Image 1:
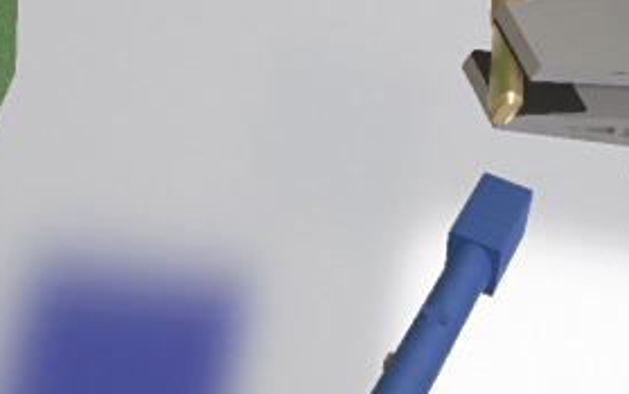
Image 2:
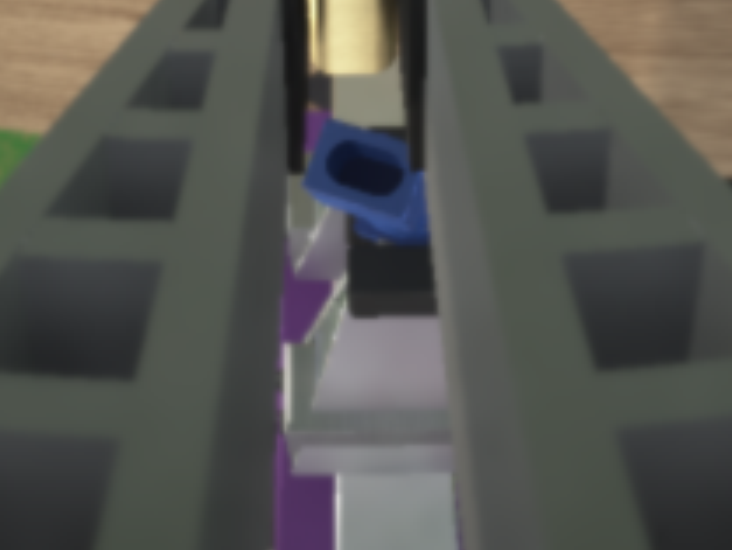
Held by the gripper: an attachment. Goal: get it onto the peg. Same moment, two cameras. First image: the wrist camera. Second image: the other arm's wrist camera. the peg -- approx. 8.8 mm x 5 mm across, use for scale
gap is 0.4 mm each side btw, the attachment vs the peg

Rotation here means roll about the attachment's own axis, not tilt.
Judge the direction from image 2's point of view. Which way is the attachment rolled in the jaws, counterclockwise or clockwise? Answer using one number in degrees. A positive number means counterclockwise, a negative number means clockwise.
-23
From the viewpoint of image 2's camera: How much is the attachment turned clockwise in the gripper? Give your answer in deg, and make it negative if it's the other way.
+23
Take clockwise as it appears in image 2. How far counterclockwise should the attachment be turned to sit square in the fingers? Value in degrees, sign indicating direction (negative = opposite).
+23
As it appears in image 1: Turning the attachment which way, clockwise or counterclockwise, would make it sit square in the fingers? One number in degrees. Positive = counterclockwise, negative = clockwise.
-23
